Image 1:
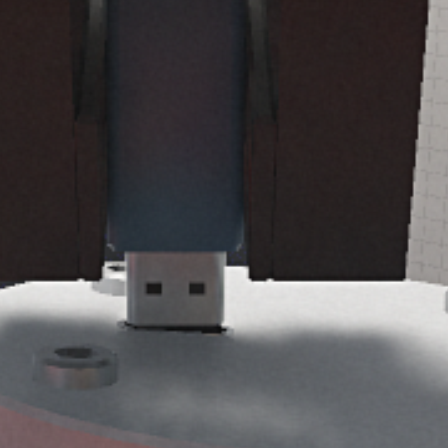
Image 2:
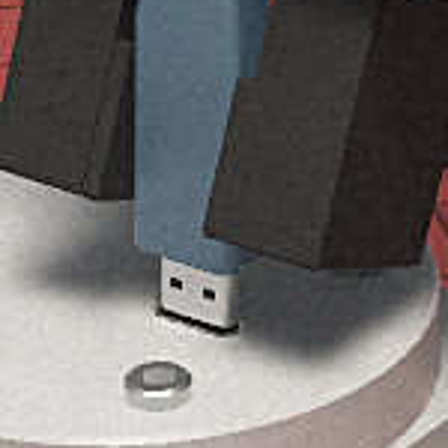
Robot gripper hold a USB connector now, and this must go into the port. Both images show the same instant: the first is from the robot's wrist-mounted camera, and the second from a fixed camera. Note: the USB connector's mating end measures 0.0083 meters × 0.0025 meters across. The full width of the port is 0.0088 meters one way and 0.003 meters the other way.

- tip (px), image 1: (175, 323)
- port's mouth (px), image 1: (175, 327)
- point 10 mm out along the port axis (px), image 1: (181, 210)
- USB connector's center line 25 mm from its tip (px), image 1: (175, 28)
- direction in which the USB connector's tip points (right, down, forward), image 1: [0.00, 0.99, 0.16]
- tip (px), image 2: (199, 314)
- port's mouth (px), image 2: (198, 318)
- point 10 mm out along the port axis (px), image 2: (194, 224)
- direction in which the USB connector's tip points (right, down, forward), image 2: [-0.08, 0.85, 0.52]
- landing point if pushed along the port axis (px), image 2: (199, 317)
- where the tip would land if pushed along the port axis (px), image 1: (175, 327)
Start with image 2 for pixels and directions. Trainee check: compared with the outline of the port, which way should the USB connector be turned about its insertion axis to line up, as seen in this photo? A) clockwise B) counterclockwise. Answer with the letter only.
A
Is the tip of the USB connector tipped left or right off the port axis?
left
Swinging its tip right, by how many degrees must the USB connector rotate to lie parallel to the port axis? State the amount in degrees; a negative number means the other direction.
3.3
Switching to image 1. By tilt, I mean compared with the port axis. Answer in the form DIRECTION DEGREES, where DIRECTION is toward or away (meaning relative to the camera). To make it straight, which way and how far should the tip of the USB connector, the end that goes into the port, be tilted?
toward 1.8
